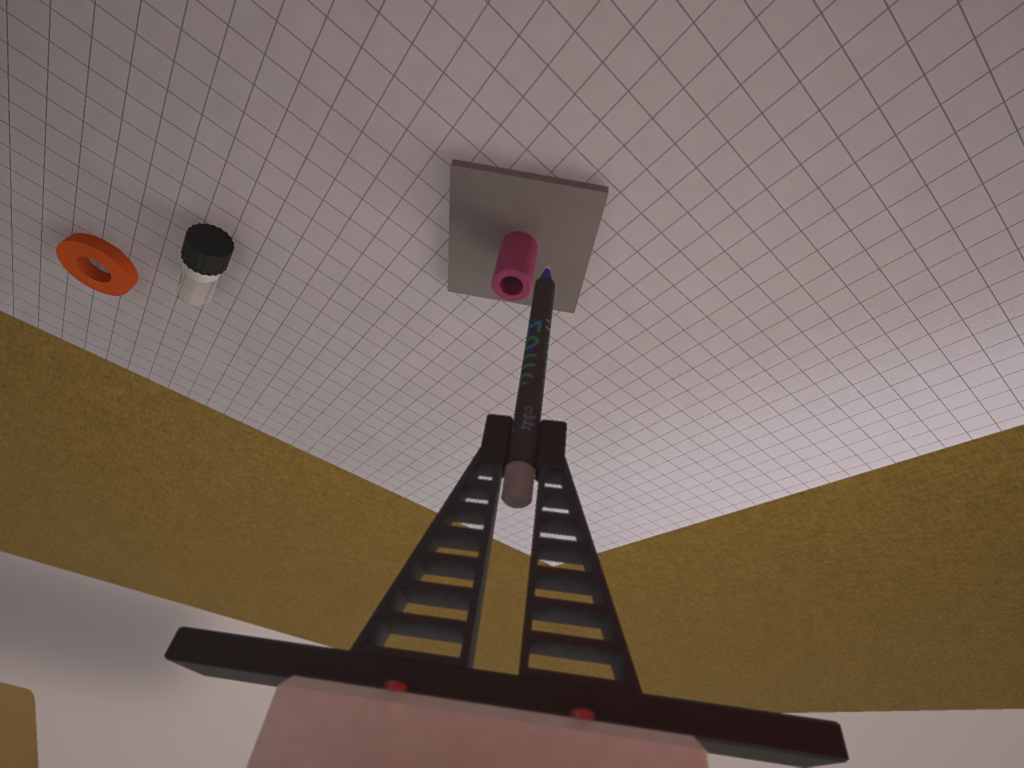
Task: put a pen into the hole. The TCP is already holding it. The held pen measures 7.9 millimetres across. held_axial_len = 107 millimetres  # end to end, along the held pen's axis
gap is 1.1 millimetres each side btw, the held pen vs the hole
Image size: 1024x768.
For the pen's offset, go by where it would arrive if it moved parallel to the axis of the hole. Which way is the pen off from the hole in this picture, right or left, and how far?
Right, 13.3 mm

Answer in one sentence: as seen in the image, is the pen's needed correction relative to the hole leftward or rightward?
Its needed correction is leftward.

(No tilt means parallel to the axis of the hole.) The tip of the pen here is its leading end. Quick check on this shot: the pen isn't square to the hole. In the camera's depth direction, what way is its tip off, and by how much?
Away from the camera, 2°

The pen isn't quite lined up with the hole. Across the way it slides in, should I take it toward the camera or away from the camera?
away
